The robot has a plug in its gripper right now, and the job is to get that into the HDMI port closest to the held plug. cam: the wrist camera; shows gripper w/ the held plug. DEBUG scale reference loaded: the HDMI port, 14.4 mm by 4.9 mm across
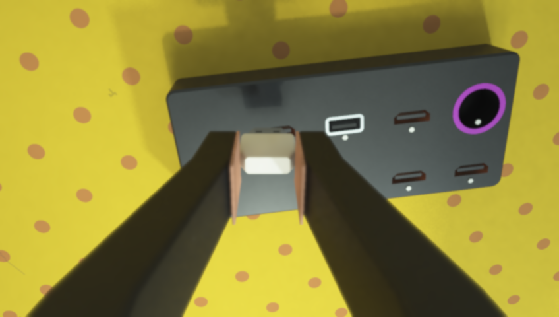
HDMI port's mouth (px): (276, 132)
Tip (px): (267, 133)
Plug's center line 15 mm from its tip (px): (267, 149)
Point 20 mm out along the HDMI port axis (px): (281, 154)
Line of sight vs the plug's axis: 21.0 degrees
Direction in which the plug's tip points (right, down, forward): [-0.01, -0.41, 0.91]
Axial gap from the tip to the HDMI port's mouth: 9.1 mm
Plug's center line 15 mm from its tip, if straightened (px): (270, 150)
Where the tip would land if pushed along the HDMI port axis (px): (266, 124)

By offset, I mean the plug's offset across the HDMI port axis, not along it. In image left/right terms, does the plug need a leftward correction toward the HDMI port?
No

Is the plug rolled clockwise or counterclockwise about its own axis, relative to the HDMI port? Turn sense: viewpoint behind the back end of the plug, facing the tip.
Clockwise

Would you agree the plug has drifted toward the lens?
Yes
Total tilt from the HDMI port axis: 3.3 degrees
